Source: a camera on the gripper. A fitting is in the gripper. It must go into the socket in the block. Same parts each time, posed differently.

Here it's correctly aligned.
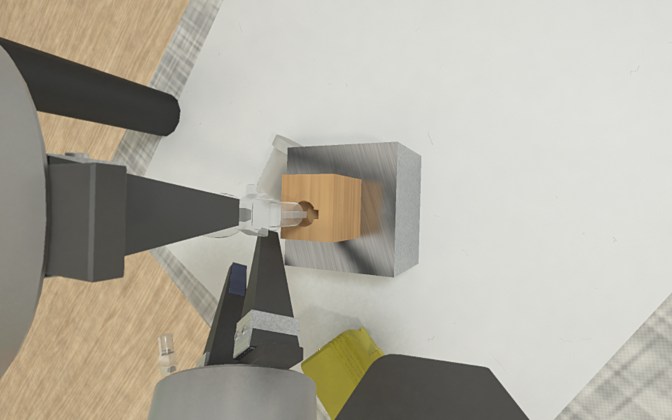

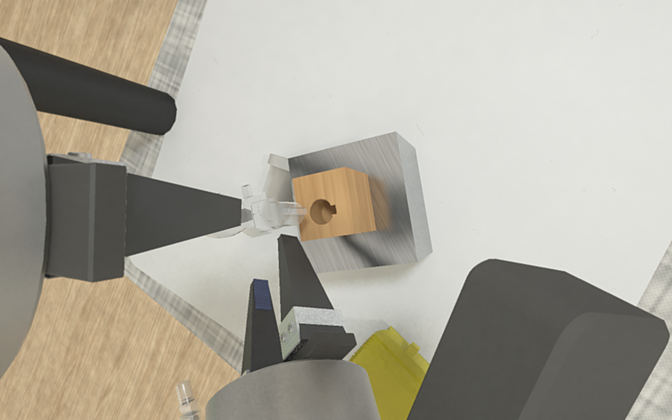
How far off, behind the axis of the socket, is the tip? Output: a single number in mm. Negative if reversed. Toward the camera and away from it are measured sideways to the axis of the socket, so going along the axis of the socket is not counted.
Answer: 9

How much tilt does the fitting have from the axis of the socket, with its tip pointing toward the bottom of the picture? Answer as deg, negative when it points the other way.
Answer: -0.5

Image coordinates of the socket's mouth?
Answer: [320, 212]

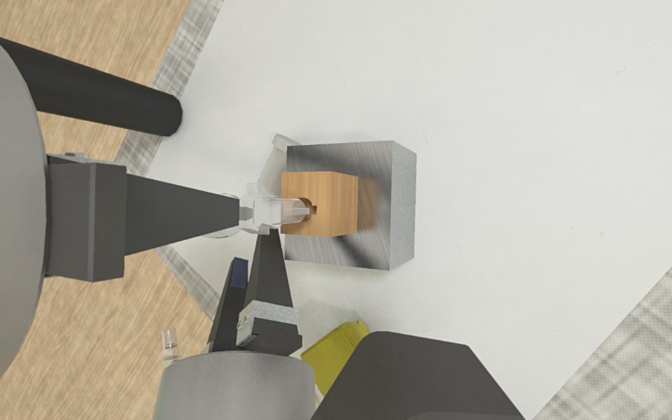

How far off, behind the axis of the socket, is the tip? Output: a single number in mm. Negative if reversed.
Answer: -7

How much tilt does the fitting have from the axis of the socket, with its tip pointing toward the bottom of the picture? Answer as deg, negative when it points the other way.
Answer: -1.7

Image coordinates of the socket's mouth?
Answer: [302, 209]

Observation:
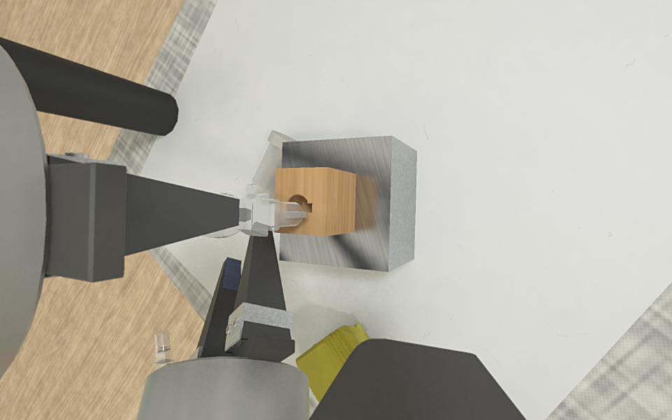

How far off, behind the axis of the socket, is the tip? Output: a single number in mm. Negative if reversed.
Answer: -3

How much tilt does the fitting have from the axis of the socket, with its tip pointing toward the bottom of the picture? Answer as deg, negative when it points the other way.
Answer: 0.0

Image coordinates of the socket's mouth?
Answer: [297, 207]

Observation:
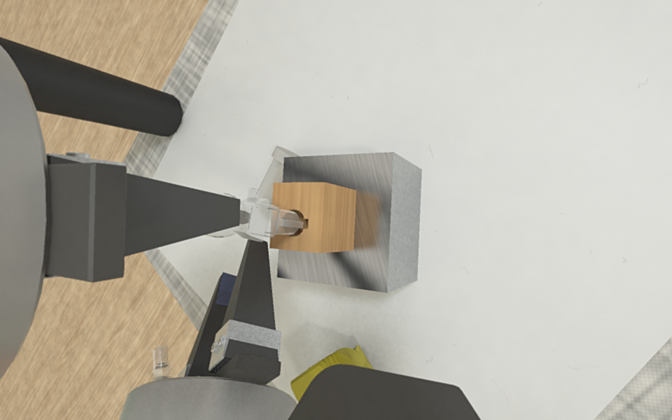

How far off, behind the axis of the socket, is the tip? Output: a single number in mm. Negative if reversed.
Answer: 0

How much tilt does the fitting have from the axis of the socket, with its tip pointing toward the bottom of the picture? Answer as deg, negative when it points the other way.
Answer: 1.9

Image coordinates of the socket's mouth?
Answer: [293, 223]

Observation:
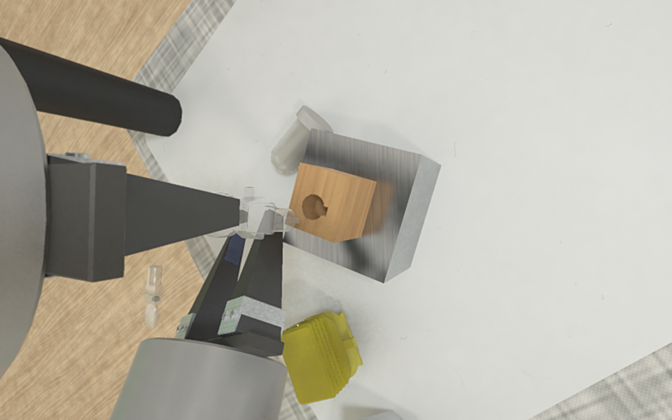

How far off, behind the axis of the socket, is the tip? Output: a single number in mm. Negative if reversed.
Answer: 9

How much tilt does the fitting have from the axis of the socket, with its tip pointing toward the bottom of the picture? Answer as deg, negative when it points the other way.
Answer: 4.0

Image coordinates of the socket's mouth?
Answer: [312, 207]

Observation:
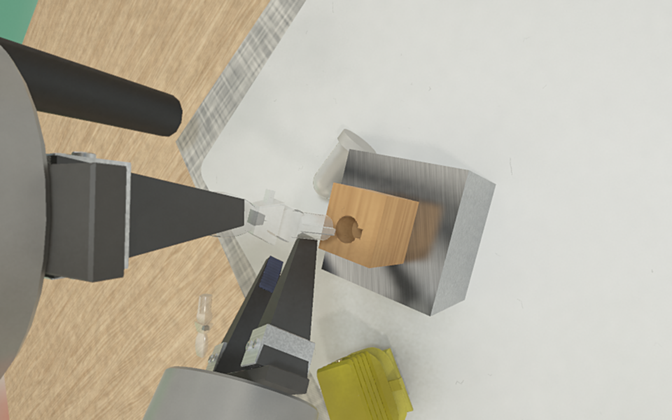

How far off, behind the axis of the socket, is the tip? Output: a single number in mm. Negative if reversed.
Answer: 4

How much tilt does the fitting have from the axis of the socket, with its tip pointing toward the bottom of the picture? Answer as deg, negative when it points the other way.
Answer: 4.0

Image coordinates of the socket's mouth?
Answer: [346, 229]

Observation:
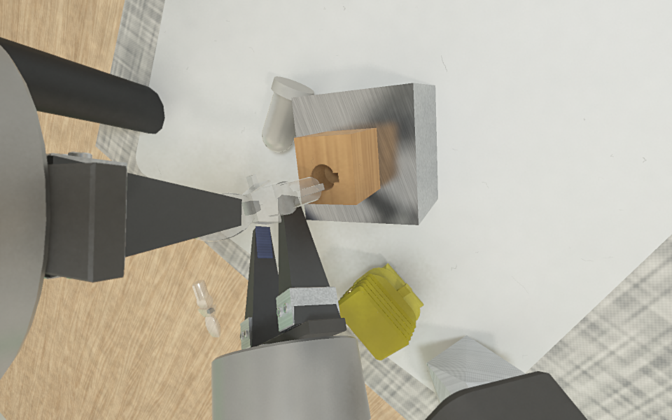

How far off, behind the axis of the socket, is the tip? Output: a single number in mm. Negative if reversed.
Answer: 2

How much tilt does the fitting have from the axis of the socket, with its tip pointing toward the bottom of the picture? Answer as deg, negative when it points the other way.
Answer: 5.1

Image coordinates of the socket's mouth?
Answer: [322, 177]
